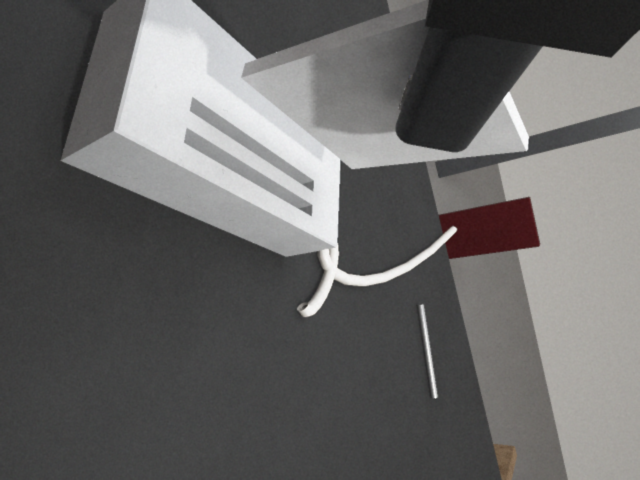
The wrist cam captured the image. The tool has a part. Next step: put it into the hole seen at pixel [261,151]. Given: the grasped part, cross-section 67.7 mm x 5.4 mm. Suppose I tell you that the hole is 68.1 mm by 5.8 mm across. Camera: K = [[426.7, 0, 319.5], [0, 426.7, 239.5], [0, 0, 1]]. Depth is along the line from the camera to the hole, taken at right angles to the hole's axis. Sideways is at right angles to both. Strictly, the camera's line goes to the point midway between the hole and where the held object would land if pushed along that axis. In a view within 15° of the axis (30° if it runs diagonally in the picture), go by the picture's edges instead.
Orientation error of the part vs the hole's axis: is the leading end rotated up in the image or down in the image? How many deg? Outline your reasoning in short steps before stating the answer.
Leading end at (306, 124)
30 mm back along its center line: (375, 111)
If it were straight, that would be at (376, 96)
The difference has a component of 12.7 px down in the image
At about 3.05 px/mm, that's 12.7 / 3.05 = 4.2 mm
Its tail end leans asin(4.2 / 30) = 8° that way, so its leading end points up in the image
Answer: up, 8°

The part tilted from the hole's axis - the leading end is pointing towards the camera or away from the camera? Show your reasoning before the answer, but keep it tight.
If it were straight, the part would be seen about 58° from end-on
It's seen about 52° from end-on
Its tail end leans 58 - 52 = 6° towards the camera, so its leading end points away from the camera
Answer: away

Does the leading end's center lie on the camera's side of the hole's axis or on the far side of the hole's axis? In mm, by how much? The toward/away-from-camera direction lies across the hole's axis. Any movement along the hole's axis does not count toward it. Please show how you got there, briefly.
Leading end at (306, 124), hole at (261, 151)
Gap along the axis ≈ 17.5 mm
Pushed straight in, it lands at (271, 137)
Its miss has a component of 14.1 px away from the camera
Scale that way ≈ 1.53 px/mm
Offset = 14.1 / 1.53 = 9.2 mm
Answer: far side, 9.2 mm

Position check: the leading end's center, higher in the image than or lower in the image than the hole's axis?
higher
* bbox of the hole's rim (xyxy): [189, 96, 314, 192]
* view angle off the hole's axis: 52°
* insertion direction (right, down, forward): [-0.81, 0.16, 0.56]
